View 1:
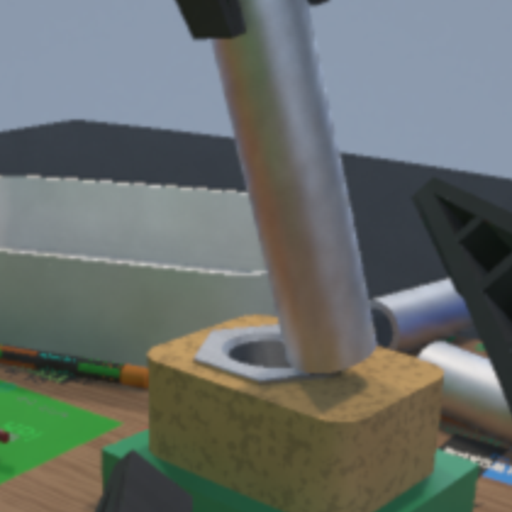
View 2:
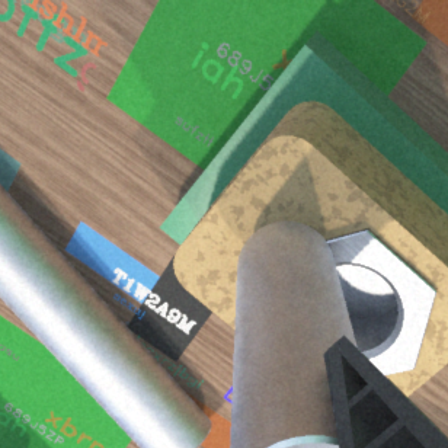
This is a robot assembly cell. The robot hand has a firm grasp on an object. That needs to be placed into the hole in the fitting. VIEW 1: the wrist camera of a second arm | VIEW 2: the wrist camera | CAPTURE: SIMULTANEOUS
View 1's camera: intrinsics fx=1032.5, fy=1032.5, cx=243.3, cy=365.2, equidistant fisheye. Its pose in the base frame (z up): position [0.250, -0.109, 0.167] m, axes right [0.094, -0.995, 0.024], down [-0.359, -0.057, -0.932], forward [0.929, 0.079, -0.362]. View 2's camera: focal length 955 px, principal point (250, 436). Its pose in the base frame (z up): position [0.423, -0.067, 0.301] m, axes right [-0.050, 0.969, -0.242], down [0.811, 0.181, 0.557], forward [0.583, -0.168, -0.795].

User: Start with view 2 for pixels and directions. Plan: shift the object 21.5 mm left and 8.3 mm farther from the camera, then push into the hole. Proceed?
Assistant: No. That move goes the wrong way. Swing the object's tail end 11 deg left and 12 deg farther from the camera, pivoting on its tip. Shift the object 21.5 mm right and 8.3 mm farther from the camera. Then slide it straight in.
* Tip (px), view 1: (331, 349)
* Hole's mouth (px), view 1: (272, 349)
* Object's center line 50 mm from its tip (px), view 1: (298, 195)
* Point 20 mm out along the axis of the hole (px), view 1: (274, 288)
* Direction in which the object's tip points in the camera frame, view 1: [0.22, 0.86, 0.46]
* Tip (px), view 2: (285, 269)
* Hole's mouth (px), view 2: (348, 313)
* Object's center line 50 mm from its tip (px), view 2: (292, 334)
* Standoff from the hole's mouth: 6.1 mm
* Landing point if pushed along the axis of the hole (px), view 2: (290, 260)
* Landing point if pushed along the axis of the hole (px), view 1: (330, 368)
